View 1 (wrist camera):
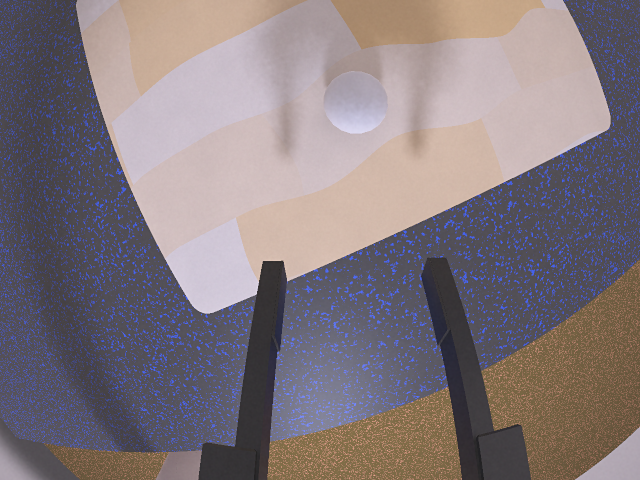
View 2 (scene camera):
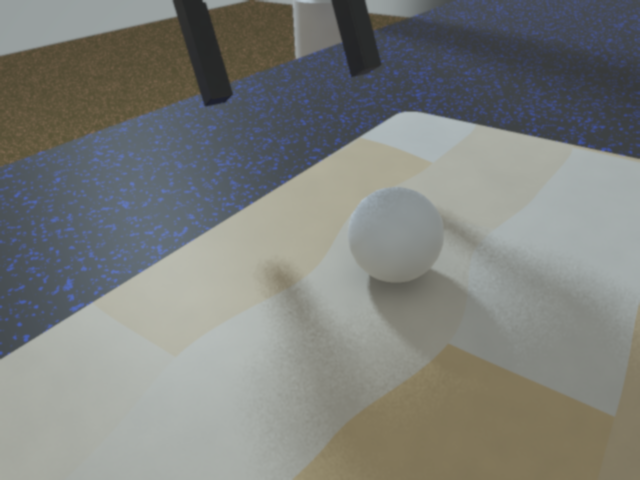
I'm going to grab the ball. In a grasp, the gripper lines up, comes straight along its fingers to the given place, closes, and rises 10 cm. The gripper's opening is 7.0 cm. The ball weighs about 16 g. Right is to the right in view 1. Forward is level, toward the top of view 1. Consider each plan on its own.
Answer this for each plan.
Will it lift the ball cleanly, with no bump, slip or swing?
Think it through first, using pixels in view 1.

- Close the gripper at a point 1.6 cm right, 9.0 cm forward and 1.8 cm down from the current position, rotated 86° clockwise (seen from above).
Open fingertips: [376, 34] and [392, 157]
Their height above the table: 3.6 cm
Way in: clear.
The fingers overlap it by 0.5 cm from their tips.
They meet a corner or a slope.
That's too steep for friction to hold.
Answer: No

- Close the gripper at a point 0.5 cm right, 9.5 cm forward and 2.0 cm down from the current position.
Open fingertips: [297, 85] and [426, 87]
Their height above the table: 3.3 cm
Way in: clear.
The fingers overlap it by 0.8 cm from their tips.
They meet a corner or a slope.
That's too steep for friction to hold.
Answer: No
